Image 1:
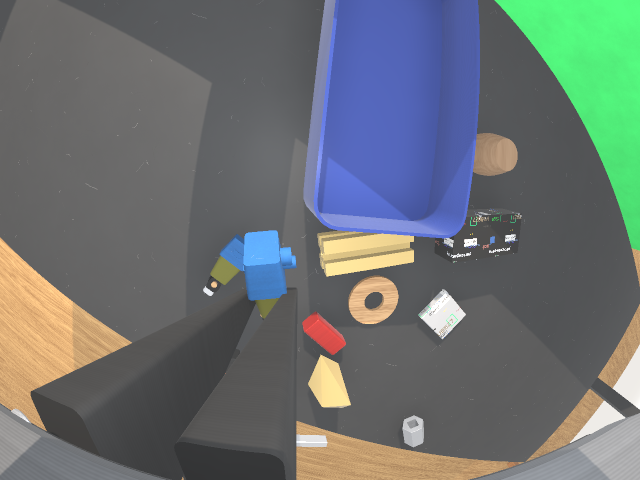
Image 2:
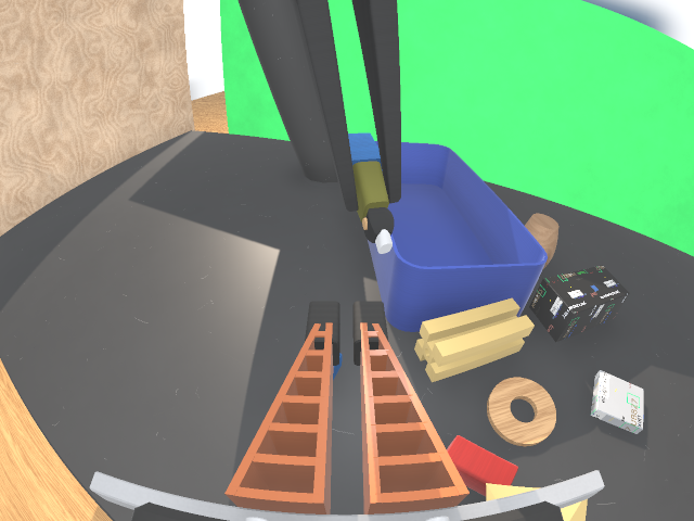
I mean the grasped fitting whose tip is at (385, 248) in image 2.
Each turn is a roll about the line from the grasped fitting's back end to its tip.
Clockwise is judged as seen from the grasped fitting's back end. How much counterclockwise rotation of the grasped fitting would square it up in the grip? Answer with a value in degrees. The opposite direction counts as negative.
-8.9
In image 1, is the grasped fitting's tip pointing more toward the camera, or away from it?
Away
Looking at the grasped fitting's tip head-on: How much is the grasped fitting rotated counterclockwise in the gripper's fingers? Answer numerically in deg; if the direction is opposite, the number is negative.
-8.9
